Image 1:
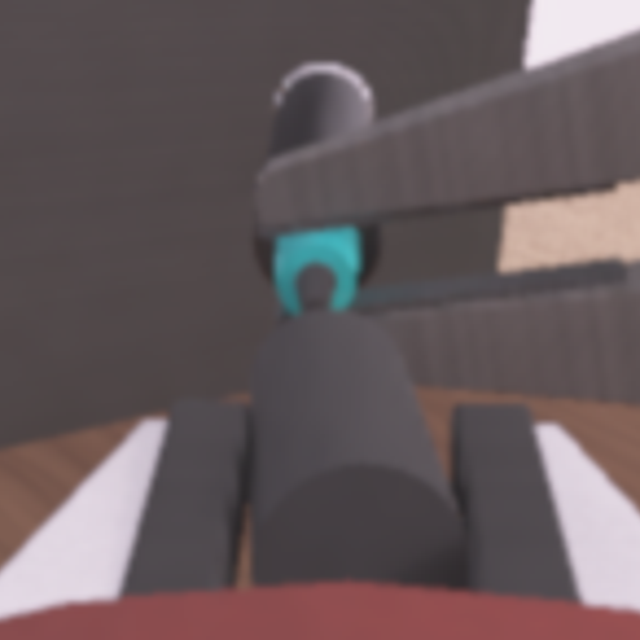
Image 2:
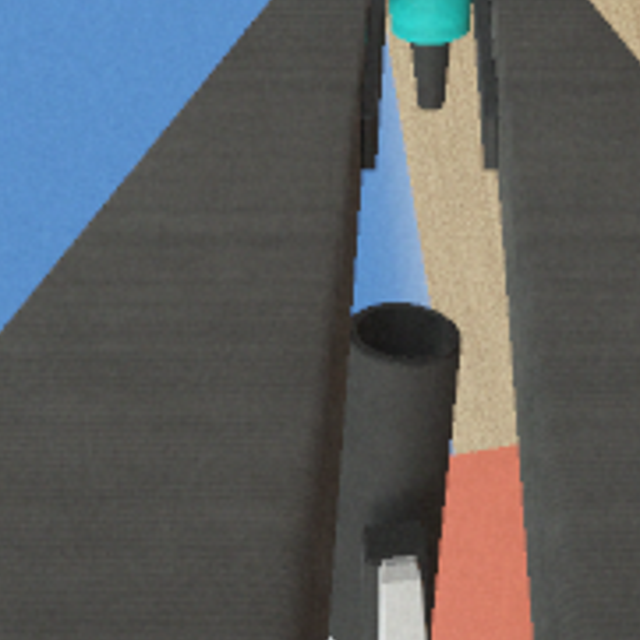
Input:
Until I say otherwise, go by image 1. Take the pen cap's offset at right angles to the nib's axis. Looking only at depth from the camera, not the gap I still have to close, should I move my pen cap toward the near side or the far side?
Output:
Toward the far side.

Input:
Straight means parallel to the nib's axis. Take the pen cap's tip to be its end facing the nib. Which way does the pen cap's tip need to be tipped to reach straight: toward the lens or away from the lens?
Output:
Toward the lens, by 6°.

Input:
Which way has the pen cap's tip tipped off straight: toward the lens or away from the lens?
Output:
Away from the lens, by 6°.

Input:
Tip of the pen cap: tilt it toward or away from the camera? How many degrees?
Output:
Toward, 6°

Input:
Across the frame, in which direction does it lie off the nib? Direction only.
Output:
right

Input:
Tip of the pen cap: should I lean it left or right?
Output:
Right.
